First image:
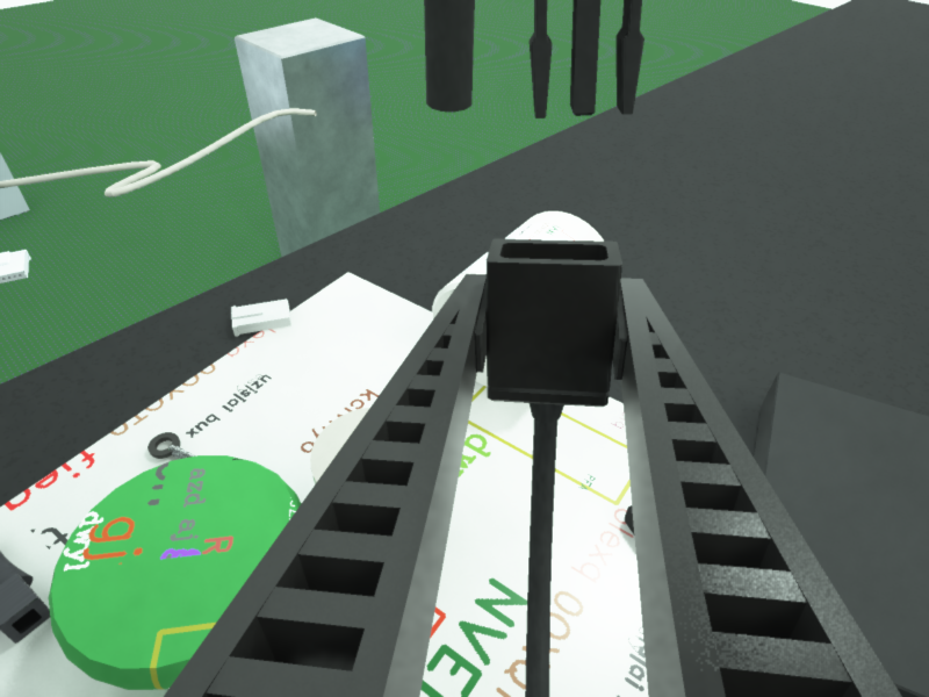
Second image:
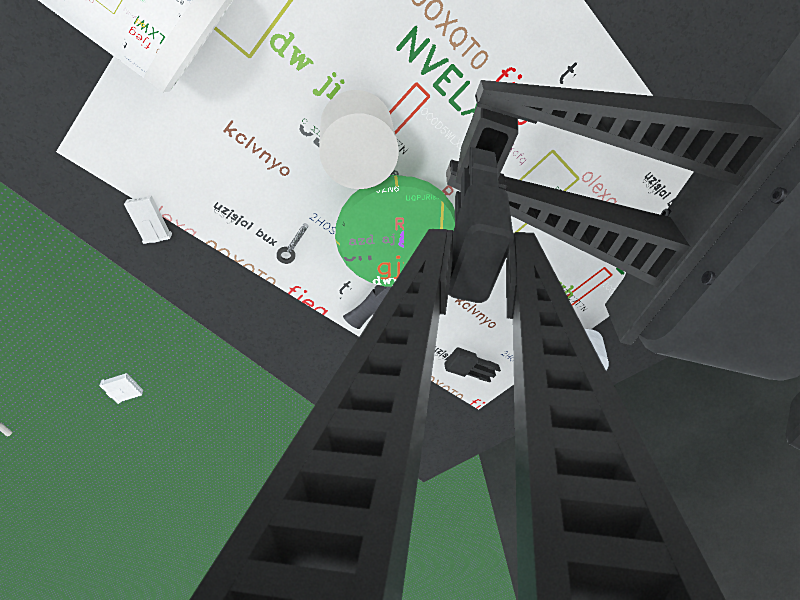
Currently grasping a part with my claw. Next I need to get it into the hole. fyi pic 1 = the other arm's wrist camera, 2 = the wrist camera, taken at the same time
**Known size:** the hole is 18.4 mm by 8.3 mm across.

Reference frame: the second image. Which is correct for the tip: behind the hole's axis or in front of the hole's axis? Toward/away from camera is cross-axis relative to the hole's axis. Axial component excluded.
In front
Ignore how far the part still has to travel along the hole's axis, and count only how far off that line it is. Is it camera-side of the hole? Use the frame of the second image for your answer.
Yes.
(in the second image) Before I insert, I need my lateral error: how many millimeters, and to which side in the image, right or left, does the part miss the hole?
3 mm, left
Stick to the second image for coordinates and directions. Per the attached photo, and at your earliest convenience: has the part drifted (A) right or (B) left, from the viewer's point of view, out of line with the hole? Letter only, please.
B
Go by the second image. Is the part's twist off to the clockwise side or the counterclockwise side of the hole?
counterclockwise
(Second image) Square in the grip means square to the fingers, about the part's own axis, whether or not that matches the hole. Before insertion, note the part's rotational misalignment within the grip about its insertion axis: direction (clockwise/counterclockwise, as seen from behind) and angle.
Clockwise, 15°
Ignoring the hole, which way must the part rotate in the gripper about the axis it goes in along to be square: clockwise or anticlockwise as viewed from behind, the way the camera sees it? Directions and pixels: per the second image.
anticlockwise
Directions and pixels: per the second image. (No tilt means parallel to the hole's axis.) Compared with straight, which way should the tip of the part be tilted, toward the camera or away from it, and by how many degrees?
Away from the camera, 3°
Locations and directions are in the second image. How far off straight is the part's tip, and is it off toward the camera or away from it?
3°, toward the camera
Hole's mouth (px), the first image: (553, 251)
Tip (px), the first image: (581, 111)
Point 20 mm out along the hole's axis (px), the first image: (559, 131)
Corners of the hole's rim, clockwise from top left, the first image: (503, 242), (606, 244), (608, 260), (499, 257)
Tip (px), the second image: (474, 174)
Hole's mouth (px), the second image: (485, 157)
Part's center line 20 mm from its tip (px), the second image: (476, 213)
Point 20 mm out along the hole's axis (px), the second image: (483, 186)
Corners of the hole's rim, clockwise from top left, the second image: (484, 125), (510, 134), (487, 187), (463, 178)
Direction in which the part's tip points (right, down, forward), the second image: [0.08, -0.66, 0.75]
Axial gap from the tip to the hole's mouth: 22 mm
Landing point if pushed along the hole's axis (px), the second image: (477, 143)
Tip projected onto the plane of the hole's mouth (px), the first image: (573, 244)
